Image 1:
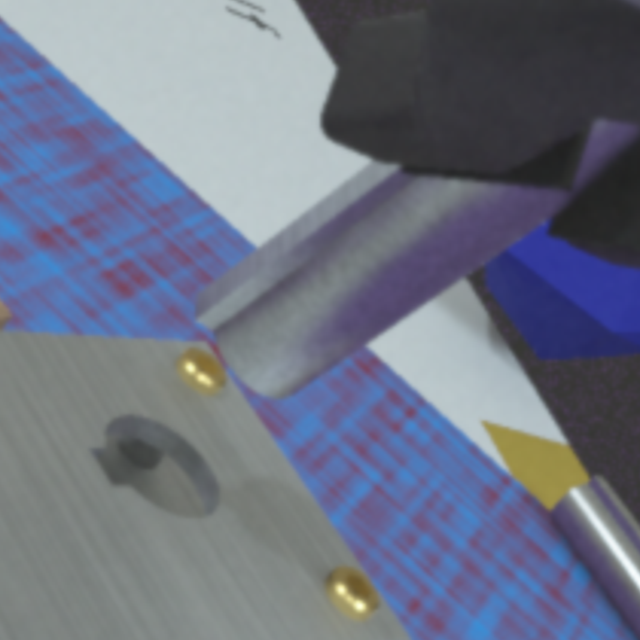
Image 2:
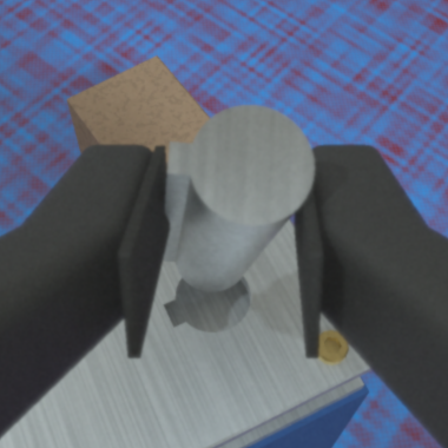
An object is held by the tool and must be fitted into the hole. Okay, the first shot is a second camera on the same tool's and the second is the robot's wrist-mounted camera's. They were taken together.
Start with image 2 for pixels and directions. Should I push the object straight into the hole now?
No. Swing the object's rear end 4° left and 16° to the far side, pivoting on its lower end. Twist it 27° counterclockwise, as seen from its rear end. Then slide it straight in.
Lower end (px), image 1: (259, 342)
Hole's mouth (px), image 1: (163, 465)
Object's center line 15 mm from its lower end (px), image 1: (374, 259)
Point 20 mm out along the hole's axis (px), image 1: (286, 312)
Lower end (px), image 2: (212, 254)
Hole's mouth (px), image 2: (213, 296)
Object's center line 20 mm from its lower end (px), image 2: (224, 225)
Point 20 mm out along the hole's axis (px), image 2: (214, 241)
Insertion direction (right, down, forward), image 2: [-0.06, 0.53, 0.85]
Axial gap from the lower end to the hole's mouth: 16.2 mm
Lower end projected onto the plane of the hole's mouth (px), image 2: (211, 297)
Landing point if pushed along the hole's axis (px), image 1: (160, 466)
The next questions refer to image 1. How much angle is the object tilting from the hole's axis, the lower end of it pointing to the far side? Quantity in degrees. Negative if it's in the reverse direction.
12
